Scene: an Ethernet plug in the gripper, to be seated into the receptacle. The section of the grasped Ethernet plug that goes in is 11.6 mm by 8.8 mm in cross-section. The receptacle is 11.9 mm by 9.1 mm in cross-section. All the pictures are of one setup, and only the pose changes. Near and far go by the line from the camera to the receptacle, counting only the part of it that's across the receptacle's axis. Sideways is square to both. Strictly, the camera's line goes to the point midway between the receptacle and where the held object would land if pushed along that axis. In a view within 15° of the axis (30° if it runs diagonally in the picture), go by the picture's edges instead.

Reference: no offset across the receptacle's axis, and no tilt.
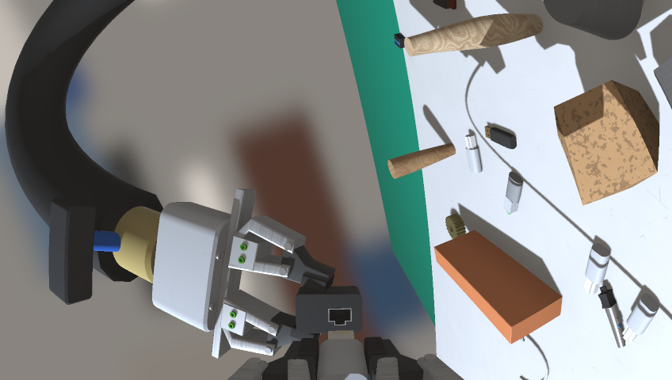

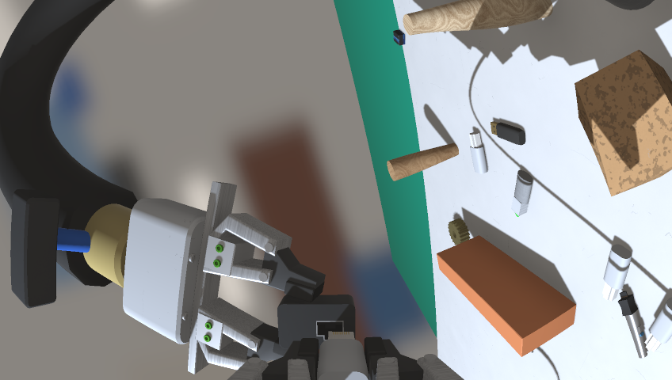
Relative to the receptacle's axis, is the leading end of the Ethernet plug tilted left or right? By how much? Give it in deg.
0 deg
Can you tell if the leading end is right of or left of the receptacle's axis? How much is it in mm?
right, 5.1 mm
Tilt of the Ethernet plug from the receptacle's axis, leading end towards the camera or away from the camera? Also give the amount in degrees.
0 deg
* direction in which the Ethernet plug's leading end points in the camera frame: [-0.01, 0.05, 1.00]
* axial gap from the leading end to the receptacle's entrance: 1.2 mm

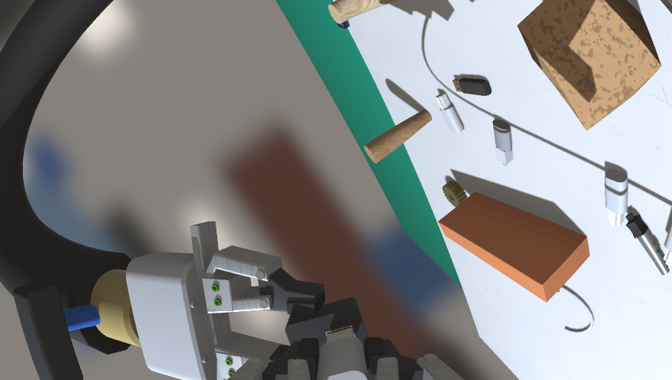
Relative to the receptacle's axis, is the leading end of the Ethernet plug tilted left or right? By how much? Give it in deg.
0 deg
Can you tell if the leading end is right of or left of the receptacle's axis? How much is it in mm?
right, 0.1 mm
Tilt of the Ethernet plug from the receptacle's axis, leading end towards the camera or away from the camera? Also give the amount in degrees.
0 deg
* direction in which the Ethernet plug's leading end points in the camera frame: [-0.01, 0.02, 1.00]
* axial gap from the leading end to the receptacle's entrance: 1.1 mm

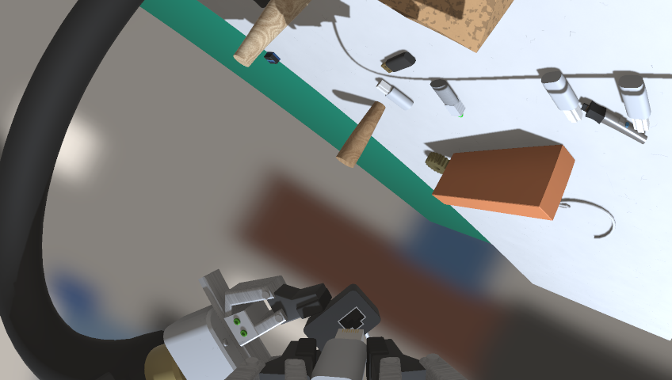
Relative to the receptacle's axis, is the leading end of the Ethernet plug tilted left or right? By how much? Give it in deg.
right, 7 deg
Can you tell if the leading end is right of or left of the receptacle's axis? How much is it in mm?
left, 0.2 mm
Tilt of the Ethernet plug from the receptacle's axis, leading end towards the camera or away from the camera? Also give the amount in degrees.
towards, 7 deg
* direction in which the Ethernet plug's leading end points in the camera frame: [0.17, -0.04, 0.98]
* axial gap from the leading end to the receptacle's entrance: 18.4 mm

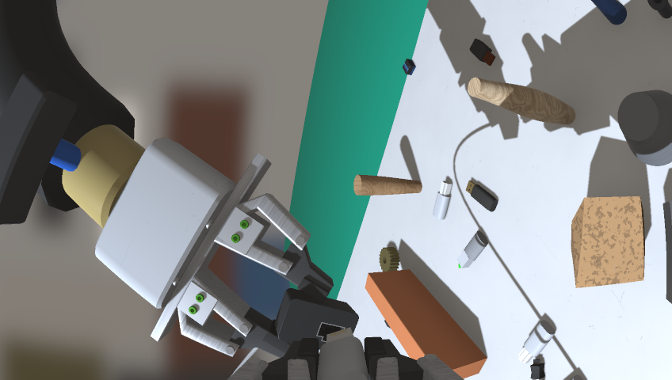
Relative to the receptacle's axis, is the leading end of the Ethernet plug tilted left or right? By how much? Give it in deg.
right, 12 deg
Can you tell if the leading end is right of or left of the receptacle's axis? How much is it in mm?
right, 2.8 mm
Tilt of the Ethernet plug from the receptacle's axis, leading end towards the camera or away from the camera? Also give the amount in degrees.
away, 10 deg
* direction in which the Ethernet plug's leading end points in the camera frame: [-0.01, 0.02, 1.00]
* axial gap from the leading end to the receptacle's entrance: 9.3 mm

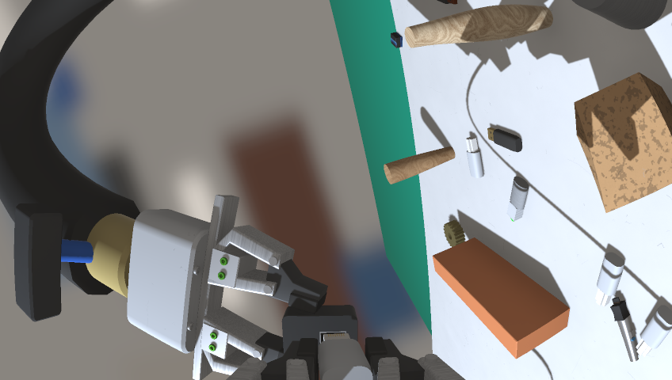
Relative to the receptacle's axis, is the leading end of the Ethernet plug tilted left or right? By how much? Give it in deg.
left, 4 deg
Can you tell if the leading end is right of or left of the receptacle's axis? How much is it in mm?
right, 1.3 mm
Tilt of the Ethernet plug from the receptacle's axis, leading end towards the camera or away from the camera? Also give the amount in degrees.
away, 4 deg
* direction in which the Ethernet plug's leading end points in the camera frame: [-0.10, 0.11, 0.99]
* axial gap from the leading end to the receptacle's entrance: 5.4 mm

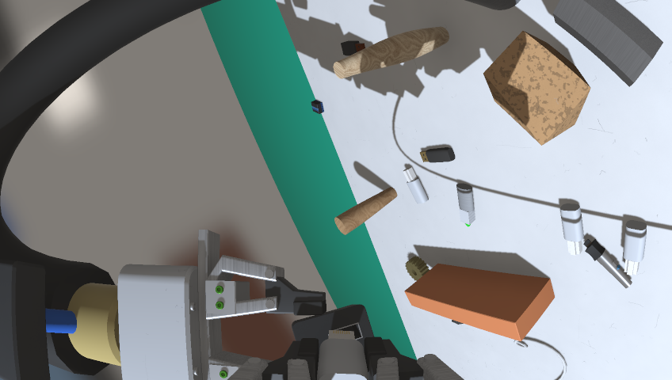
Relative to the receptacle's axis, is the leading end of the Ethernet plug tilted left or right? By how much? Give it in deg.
right, 8 deg
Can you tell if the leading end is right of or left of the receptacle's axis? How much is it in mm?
left, 3.8 mm
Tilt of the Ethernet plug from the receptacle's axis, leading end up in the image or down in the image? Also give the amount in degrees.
up, 19 deg
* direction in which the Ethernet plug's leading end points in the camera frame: [-0.01, 0.02, 1.00]
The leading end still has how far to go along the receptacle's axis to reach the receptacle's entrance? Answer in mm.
Can't tell exactly when looking along the axis: about 0 to 11 mm. A look from the side would settle it.

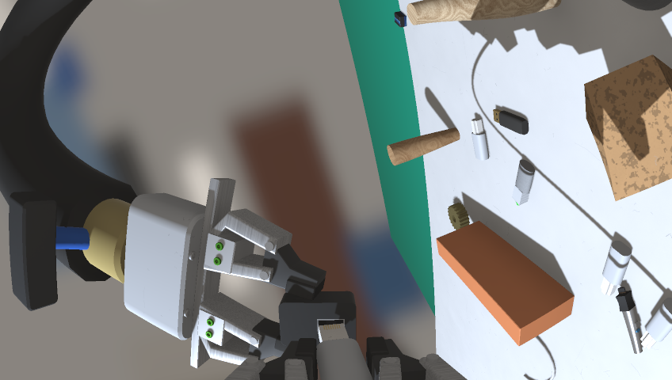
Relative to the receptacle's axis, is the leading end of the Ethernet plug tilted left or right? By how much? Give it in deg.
left, 10 deg
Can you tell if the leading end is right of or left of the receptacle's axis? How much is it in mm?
0.0 mm
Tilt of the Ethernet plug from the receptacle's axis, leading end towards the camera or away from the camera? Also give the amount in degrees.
towards, 10 deg
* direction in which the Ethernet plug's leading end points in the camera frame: [-0.18, -0.19, 0.96]
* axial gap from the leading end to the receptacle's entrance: 3.9 mm
